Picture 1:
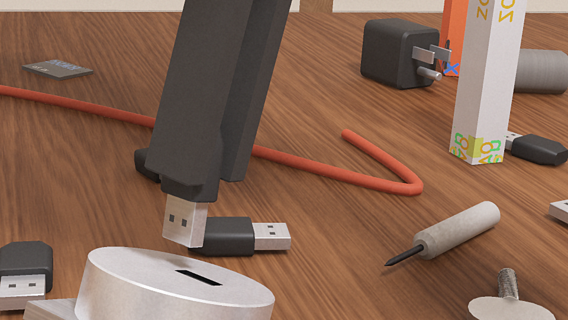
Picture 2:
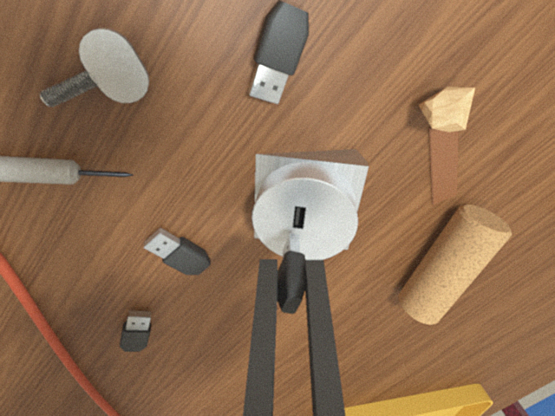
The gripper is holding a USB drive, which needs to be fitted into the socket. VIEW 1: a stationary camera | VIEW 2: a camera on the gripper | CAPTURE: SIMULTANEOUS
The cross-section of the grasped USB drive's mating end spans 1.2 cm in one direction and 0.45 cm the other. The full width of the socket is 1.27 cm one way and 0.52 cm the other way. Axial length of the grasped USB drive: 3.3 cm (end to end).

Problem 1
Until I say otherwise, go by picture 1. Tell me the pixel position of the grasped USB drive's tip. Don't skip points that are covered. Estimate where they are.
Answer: (181, 241)
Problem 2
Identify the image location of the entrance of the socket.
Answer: (198, 277)
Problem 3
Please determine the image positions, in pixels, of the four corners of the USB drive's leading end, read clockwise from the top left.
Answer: (161, 236), (174, 235), (203, 247), (189, 248)
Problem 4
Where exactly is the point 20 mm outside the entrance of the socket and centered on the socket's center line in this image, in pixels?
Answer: (218, 201)
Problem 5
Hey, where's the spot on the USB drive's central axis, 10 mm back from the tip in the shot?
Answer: (187, 204)
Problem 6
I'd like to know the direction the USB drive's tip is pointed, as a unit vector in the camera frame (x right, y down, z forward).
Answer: [-0.15, 0.98, 0.11]
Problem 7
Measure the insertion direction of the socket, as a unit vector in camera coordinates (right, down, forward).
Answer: [-0.25, 0.97, 0.05]
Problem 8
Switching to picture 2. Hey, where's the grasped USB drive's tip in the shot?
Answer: (290, 242)
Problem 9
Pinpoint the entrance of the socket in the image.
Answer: (299, 217)
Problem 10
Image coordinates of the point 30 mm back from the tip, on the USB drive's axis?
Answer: (291, 299)
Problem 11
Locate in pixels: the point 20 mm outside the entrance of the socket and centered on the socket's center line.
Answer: (295, 248)
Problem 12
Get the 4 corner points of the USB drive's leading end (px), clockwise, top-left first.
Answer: (290, 232), (299, 234), (291, 252), (282, 250)
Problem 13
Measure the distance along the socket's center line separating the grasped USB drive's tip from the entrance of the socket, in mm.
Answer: 6.5 mm
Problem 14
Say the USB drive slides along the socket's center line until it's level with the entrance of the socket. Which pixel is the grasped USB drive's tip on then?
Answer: (292, 233)
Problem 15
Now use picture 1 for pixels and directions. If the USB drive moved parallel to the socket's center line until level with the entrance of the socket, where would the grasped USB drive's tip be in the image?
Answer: (175, 265)
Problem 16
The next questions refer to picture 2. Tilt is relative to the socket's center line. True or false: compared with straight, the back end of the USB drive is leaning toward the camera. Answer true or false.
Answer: false
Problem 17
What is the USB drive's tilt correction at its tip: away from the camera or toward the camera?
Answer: The tip needs 3° away from the camera.
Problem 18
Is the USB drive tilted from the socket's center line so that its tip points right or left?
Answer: Left
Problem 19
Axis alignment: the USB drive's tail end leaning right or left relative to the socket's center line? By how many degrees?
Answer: Right, 6°
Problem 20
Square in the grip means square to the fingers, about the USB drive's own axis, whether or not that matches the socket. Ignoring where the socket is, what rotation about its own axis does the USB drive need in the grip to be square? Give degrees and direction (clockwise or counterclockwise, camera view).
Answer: 17° counterclockwise
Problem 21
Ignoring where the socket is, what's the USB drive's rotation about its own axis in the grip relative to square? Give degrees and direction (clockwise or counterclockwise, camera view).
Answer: 17° clockwise
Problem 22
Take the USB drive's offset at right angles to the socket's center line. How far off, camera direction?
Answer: 9.6 mm too far from the camera.
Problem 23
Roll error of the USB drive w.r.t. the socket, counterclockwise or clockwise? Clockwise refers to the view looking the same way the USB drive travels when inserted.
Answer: Clockwise
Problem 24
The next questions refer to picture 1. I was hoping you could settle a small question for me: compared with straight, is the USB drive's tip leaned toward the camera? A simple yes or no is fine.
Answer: No
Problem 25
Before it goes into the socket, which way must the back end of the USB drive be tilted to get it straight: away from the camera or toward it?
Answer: The back end must be tilted 3° away from the camera.
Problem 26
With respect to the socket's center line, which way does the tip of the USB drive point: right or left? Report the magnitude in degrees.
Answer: Right, 6°
